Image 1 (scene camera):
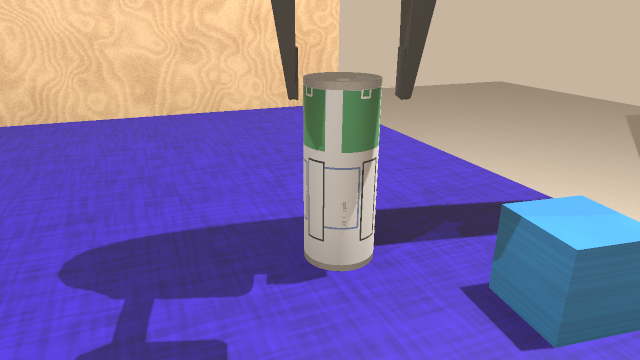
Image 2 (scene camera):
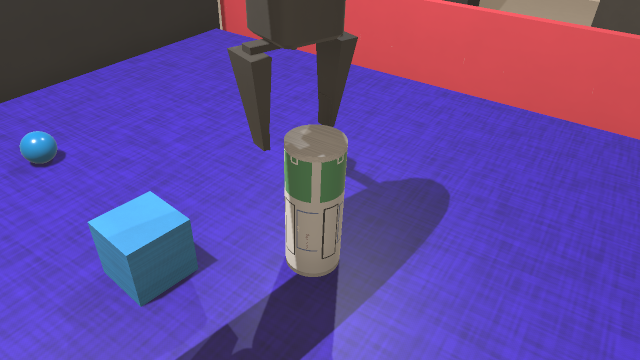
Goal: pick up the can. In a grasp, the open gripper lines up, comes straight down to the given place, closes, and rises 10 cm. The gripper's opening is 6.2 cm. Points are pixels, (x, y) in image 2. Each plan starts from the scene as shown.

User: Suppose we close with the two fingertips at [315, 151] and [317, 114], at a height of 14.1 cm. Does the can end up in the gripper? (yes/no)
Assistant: no

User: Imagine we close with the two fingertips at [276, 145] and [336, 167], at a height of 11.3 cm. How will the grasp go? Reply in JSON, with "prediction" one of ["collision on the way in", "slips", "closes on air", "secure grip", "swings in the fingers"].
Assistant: {"prediction": "collision on the way in"}

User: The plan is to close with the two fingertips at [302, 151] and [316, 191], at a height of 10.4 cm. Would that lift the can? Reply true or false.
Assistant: true

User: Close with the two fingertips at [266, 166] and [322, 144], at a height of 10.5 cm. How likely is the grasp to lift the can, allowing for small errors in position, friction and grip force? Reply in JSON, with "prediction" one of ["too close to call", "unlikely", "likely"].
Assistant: {"prediction": "unlikely"}

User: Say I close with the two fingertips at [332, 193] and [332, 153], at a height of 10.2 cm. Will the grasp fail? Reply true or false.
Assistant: false

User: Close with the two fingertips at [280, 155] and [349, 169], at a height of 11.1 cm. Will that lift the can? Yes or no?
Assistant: Yes

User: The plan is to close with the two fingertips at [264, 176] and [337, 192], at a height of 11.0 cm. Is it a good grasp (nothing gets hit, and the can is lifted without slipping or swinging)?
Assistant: No.

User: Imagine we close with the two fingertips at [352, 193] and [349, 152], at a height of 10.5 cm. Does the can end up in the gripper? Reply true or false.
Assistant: false

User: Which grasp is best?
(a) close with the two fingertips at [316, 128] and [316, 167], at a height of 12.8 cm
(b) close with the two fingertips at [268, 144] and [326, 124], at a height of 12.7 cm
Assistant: (a)

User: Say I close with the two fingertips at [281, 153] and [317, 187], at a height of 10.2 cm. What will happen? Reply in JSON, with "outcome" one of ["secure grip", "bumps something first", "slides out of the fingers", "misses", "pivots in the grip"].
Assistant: {"outcome": "bumps something first"}
